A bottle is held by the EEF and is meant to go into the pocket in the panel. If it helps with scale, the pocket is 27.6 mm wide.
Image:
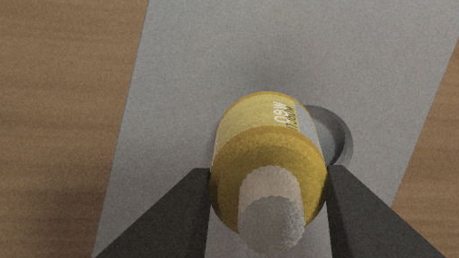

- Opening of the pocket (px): (304,150)
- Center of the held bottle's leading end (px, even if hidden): (266,134)
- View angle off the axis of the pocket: 31°
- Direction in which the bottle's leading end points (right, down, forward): [-0.13, -0.25, 0.96]
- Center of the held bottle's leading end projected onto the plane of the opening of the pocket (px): (265,109)
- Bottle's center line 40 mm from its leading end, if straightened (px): (268,231)
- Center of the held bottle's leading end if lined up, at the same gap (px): (308,177)
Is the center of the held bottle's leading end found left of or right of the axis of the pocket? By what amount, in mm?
Left, 10.5 mm
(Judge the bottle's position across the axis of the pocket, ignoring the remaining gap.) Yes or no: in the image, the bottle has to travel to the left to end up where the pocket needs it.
No
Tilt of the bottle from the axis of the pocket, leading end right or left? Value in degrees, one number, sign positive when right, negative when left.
-1
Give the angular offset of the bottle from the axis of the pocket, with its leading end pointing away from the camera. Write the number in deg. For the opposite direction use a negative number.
3
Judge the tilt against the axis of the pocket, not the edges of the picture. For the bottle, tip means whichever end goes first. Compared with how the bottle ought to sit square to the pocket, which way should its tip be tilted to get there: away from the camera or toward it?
Toward it
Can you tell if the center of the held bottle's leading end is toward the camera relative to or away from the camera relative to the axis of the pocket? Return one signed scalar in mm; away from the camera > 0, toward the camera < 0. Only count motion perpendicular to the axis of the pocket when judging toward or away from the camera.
-15.2
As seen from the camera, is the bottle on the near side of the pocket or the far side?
near
